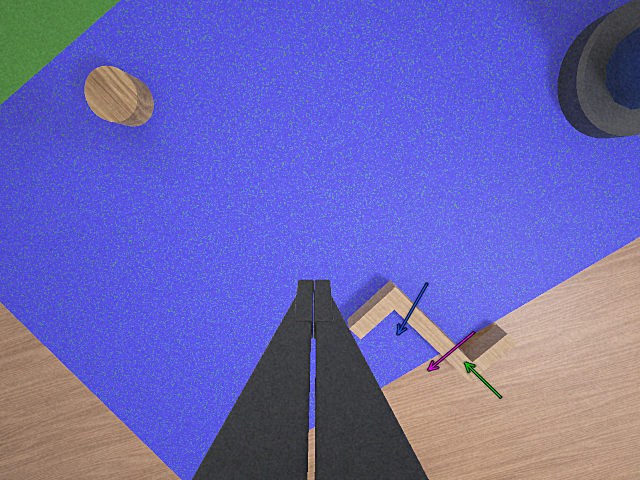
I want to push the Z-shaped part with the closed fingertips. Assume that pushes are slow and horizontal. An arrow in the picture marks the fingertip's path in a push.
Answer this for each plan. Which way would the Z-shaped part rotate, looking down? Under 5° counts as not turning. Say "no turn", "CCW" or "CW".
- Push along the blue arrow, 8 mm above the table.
CCW
